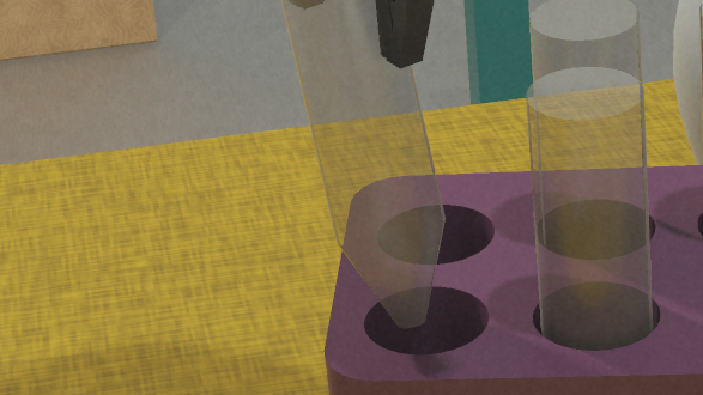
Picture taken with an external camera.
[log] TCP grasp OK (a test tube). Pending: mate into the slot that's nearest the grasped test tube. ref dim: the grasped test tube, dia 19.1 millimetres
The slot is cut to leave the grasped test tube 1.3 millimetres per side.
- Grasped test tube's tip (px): (411, 323)
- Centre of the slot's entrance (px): (426, 319)
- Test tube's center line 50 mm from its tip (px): (349, 44)
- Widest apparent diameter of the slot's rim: 125 px
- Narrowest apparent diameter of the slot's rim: 67 px
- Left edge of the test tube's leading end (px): (398, 326)
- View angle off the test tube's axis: 73°
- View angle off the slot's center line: 58°
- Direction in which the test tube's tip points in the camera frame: [0.22, 0.96, 0.19]
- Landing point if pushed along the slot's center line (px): (412, 328)

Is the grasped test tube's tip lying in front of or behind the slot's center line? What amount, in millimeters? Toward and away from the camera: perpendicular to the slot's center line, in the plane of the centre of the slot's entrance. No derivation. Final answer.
In front, 2.5 mm

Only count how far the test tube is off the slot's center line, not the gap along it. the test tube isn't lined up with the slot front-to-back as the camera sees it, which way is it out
forward, toward the camera

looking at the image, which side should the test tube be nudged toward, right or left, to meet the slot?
right

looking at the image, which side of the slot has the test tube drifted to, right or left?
left

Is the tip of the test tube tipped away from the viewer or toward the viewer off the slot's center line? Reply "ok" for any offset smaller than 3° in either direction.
Toward

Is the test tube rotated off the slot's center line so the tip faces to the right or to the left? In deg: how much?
Right, 7°
